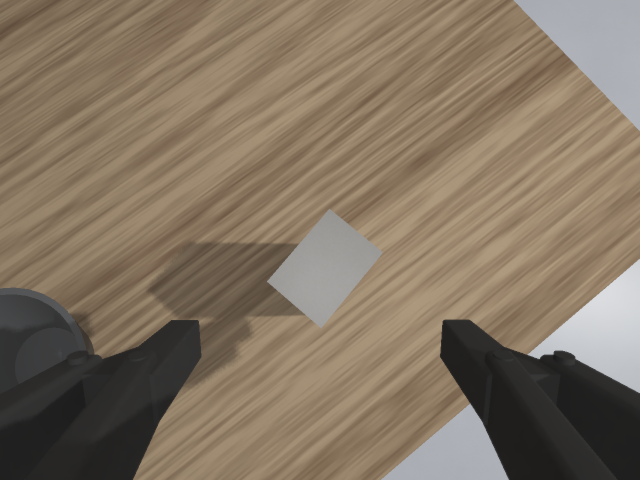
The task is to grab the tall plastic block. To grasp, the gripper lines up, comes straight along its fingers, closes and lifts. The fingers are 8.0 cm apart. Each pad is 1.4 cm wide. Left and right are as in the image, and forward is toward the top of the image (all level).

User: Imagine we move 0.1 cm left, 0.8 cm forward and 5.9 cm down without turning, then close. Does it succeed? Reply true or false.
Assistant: false

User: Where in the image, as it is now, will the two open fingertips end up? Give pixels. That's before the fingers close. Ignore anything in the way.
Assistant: [237, 308] and [398, 308]

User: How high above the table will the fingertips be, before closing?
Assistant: 4.4 cm
